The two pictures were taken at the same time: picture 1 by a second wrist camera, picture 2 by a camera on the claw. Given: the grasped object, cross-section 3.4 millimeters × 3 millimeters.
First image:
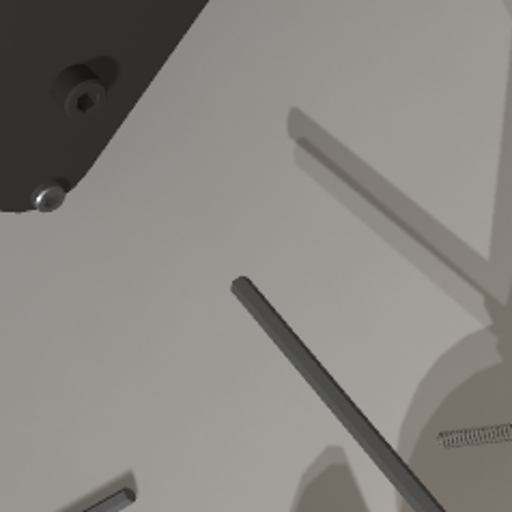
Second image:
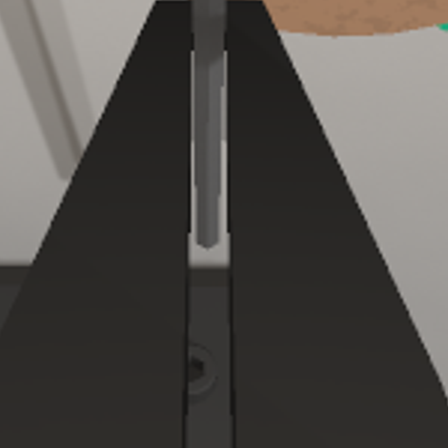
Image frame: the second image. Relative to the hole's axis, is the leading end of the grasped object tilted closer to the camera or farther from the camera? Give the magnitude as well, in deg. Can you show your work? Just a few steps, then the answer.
If it were straight, the grasped object would be seen about 26° from end-on
It's seen about 20° from end-on
Its tail end leans 26 - 20 = 6° closer to the camera, so its leading end points farther from the camera
So: 6 degrees farther
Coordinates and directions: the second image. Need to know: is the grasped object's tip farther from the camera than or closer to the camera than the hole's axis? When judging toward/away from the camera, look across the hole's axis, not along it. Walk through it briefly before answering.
The second image: leading end at [207, 237], hole at [190, 367]
The first image: leading end at [238, 282], hole at [87, 101]
Let g be the gap along the axis, d the offset away from the second image's camera, and s the offset to the right in the second image
s ≈ 2.5 mm
In the second image it looks 15.8 mm out along the axis: 0.37 g + 0.93 d - 0.01 s = 15.8
In the first image it looks 32.4 mm out along the axis: 0.78 g + 0.59 d + 0.22 s = 32.4
Solving: g = 40.0 mm, d = 1.1 mm
So: Farther
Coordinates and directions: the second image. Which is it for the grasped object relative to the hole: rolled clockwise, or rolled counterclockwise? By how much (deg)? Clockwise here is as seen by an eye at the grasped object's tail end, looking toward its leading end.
Can't tell exactly from this view: somewhere between 18 degrees clockwise and 13 degrees counterclockwise. I'd look again from closer, or from another side.
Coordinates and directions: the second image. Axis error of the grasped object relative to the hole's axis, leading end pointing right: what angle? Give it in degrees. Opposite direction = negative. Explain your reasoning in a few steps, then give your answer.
Leading end at [207, 237]
50 mm back along its center line: [208, 57]
If it were straight, that would be at [206, 13]
The difference has a component of 1.2 px right
At about 10.01 px/mm, that's 1.2 / 10.01 = 0.1 mm
Its tail end leans asin(0.1 / 50) = 0° that way
So: 0
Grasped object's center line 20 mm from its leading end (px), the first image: [313, 372]
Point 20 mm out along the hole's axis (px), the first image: [163, 183]
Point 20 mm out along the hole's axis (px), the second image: [189, 311]
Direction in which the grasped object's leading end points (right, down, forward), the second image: [0.00, 0.54, 0.84]
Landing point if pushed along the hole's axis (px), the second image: [207, 359]
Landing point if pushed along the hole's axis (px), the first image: [84, 115]
